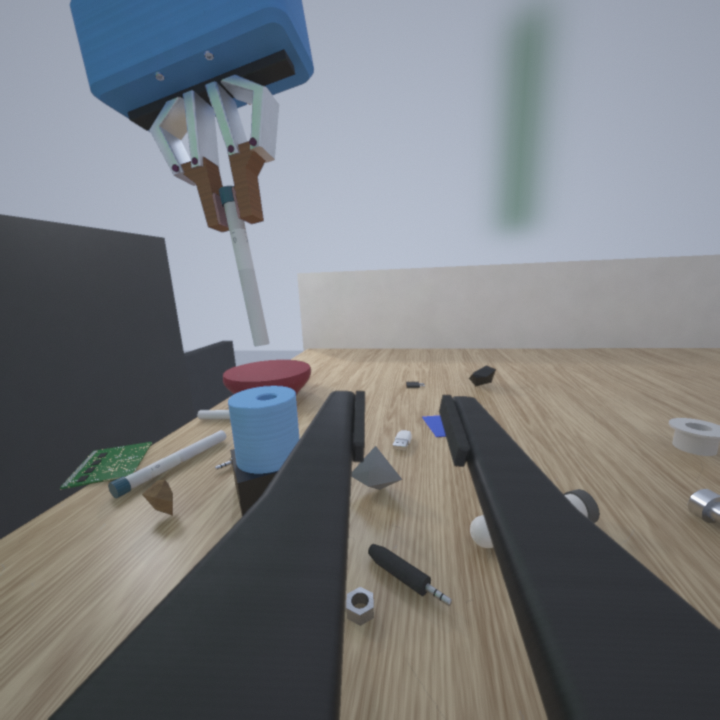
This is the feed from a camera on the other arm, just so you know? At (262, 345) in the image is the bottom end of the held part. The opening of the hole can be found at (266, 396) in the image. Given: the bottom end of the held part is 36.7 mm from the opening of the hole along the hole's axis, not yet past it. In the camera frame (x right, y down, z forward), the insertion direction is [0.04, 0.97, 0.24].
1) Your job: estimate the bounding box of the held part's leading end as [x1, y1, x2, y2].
[255, 344, 269, 346]
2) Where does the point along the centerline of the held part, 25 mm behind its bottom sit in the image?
(254, 309)
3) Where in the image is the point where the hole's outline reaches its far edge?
(266, 393)
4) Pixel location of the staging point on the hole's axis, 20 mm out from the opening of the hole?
(263, 369)
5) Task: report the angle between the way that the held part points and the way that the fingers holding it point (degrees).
0
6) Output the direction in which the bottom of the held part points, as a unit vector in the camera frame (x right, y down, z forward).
[0.18, 0.98, 0.10]
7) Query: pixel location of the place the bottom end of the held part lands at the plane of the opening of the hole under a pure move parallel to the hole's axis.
(267, 395)
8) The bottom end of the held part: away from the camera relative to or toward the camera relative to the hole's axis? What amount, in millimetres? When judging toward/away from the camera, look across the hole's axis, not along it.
Hard to tell from this view: somewhere between 4.0 mm toward and 6.0 mm away. A closer look or another angle would help.
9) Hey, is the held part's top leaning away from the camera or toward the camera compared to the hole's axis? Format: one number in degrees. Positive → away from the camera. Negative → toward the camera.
10
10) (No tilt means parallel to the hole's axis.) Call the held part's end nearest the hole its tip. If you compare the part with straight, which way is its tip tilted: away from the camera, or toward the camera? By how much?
Toward the camera, 10 degrees
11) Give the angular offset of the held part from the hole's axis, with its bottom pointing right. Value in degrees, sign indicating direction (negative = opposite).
5
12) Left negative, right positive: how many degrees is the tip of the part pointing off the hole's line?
5°
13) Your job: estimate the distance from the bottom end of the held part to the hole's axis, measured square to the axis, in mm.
1.2
